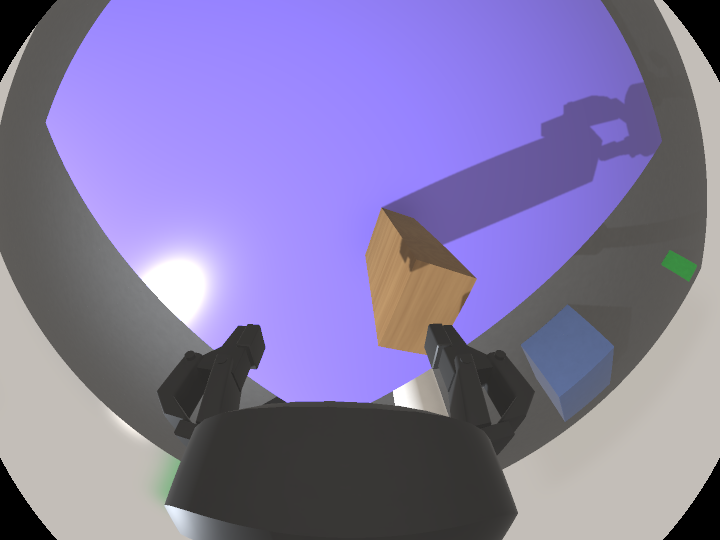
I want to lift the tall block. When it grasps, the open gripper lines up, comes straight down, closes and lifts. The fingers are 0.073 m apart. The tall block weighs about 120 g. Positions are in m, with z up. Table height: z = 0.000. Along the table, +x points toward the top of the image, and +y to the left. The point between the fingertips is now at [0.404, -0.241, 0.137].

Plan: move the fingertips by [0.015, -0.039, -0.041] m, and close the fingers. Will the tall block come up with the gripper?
Yes

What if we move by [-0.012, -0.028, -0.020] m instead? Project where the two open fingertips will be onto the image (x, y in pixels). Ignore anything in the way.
[330, 332] and [462, 327]

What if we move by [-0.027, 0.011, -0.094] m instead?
[290, 290] and [379, 290]

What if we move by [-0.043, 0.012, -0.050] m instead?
[278, 339] and [382, 340]

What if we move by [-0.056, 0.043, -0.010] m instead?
[226, 388] and [337, 397]

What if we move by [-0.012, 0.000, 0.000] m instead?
[268, 355] and [422, 355]

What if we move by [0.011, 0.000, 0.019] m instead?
[243, 343] and [442, 343]

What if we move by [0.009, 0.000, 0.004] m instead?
[256, 325] and [430, 324]
